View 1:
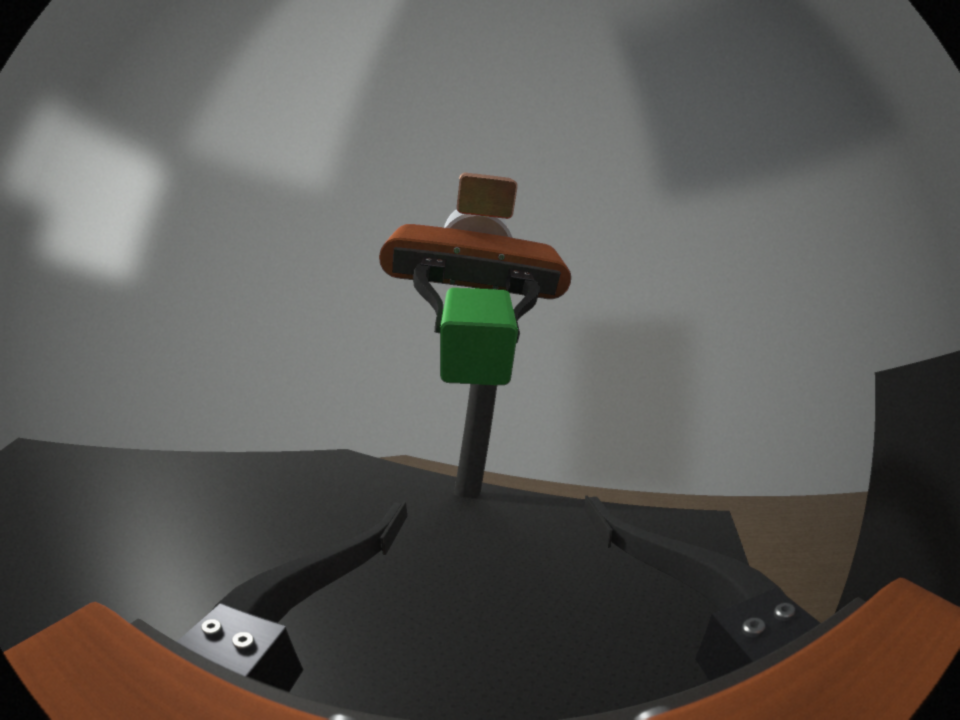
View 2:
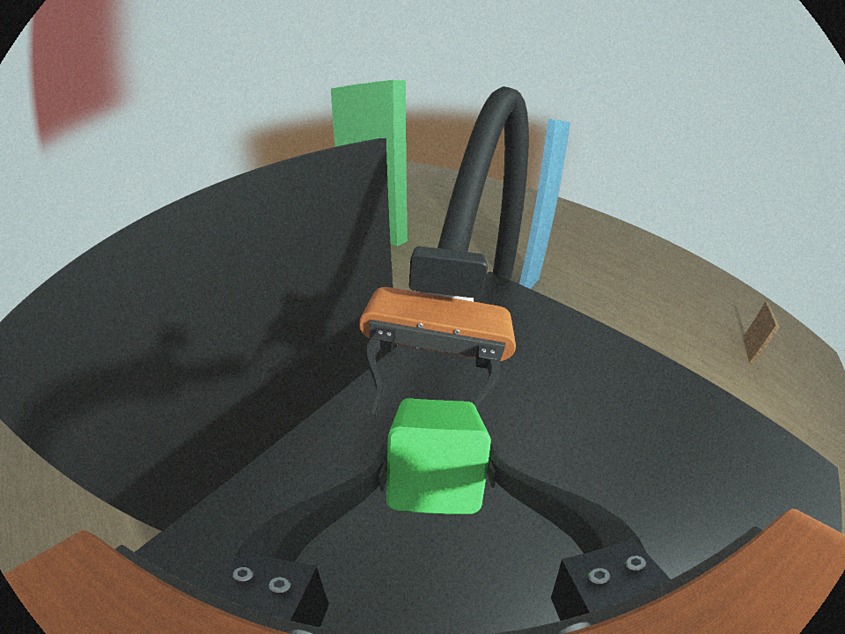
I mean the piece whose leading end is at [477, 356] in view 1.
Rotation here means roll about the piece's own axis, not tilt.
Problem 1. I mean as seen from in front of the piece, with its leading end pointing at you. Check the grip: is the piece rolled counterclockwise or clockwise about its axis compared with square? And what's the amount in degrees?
counterclockwise, 5.4 deg
